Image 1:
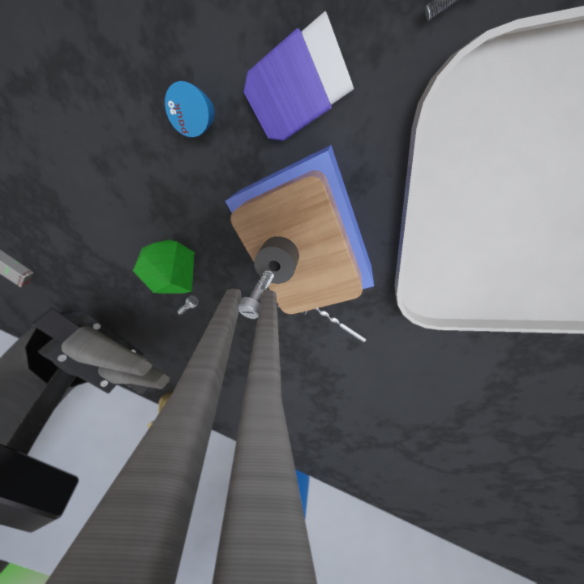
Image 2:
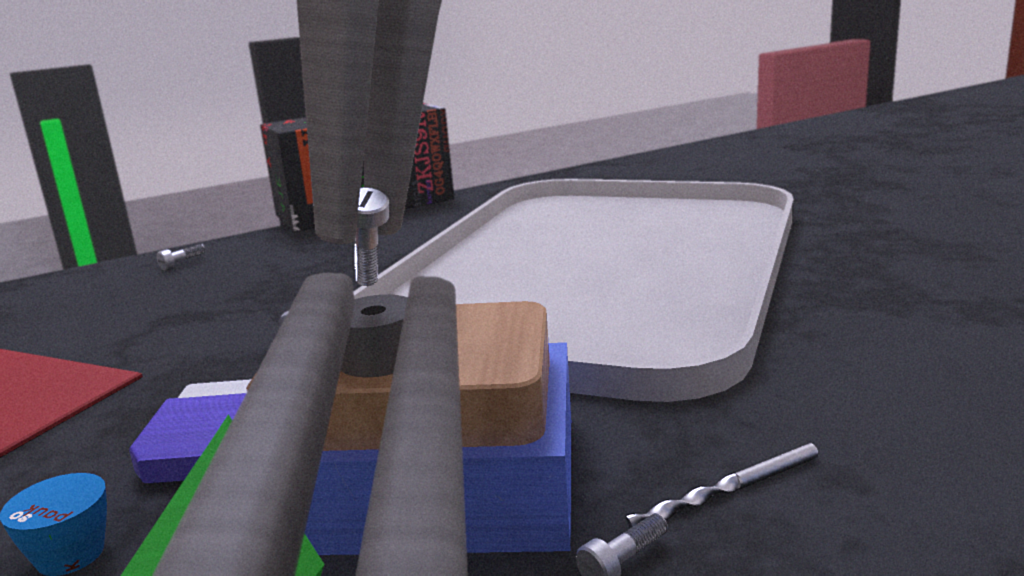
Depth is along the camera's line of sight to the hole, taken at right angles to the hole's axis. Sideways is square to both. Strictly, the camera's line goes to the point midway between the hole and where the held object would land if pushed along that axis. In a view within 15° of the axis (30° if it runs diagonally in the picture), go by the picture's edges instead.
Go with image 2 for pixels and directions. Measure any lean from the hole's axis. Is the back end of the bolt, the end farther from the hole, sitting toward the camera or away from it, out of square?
Toward the camera
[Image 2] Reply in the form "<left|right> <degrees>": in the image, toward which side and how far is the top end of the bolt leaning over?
right 6
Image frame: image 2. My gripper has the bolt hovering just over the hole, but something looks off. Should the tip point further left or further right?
Further right.
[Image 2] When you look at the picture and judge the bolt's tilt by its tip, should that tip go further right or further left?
The tip should go further right.
